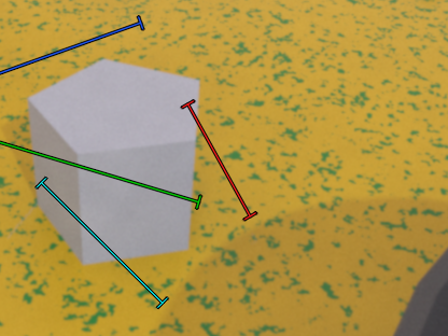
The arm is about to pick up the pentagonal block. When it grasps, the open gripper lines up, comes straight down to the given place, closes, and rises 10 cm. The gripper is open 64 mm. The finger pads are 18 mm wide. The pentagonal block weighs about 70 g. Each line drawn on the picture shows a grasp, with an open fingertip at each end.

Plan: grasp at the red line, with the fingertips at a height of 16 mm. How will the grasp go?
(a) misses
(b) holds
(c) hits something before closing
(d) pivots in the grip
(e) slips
e
